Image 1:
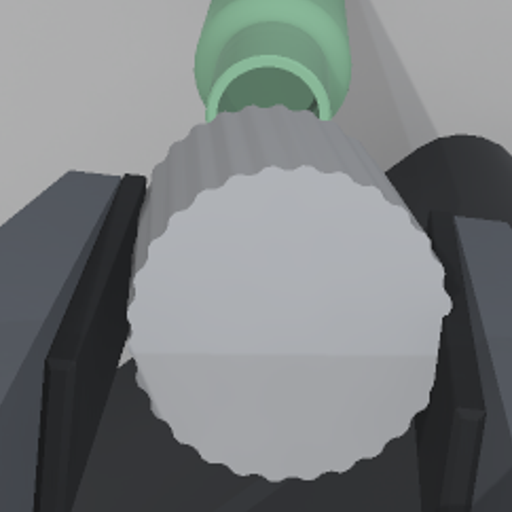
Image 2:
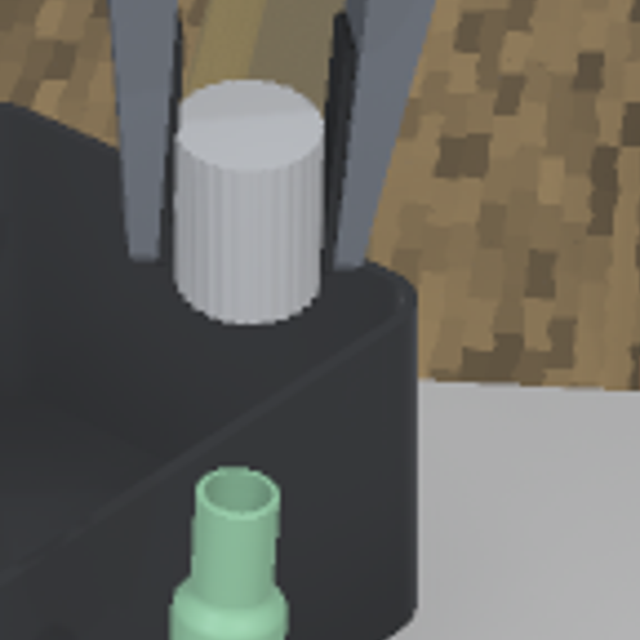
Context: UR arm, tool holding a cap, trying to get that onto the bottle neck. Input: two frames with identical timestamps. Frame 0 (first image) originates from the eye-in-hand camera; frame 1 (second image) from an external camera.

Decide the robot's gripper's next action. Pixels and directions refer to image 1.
Tilt the cap's tail end 5° to the left and 6° toward the bottom of the picture, pivoting on its leading end. Move the cap 0.7 mm to the left. Then guide it straight on.
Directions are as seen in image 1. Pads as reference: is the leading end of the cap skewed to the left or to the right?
Left
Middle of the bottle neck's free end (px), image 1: [268, 116]
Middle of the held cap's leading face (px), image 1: [266, 233]
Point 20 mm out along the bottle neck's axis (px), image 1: [261, 180]
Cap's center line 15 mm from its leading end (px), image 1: [280, 288]
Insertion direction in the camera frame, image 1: [0.02, -0.24, 0.97]
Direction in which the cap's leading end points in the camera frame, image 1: [-0.06, -0.15, 0.99]
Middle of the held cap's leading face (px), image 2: [248, 277]
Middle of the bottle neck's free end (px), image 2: [238, 491]
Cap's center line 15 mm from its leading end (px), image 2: [248, 180]
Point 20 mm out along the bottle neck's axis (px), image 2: [247, 366]
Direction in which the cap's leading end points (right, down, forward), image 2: [-0.06, 0.60, 0.80]
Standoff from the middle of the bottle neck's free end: 33.5 mm
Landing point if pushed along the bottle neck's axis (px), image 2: [233, 492]
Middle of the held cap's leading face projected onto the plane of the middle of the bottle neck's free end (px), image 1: [275, 115]
